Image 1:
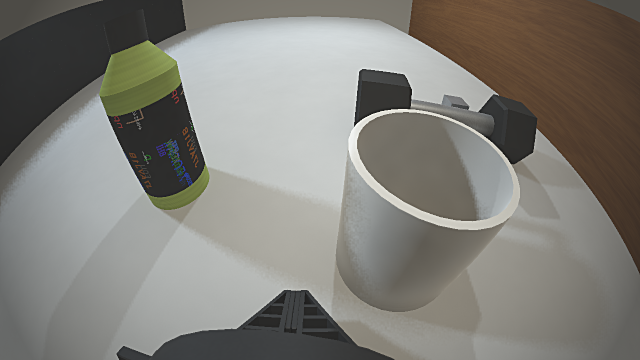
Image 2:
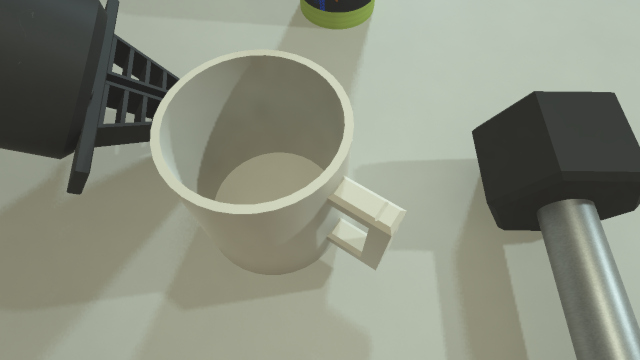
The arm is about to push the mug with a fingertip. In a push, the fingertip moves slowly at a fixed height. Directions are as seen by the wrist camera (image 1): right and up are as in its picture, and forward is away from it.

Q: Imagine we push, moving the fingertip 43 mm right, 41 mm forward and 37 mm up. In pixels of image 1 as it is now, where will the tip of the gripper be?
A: (367, 221)

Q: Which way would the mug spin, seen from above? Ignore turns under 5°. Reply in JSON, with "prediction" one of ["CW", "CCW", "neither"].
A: {"prediction": "CW"}
